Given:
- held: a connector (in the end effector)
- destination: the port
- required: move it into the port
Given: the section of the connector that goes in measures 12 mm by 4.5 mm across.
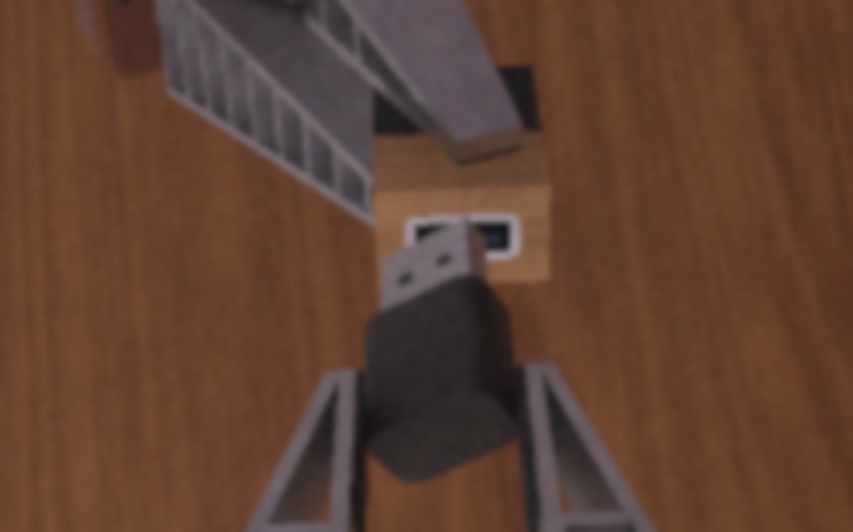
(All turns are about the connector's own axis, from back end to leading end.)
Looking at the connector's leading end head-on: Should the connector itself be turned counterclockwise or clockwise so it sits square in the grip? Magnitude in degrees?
30° counterclockwise

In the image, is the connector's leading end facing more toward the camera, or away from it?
Away

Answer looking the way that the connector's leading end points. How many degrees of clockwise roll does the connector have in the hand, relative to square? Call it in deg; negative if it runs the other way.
-30

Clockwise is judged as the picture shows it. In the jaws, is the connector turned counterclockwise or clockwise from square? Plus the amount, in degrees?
30° counterclockwise
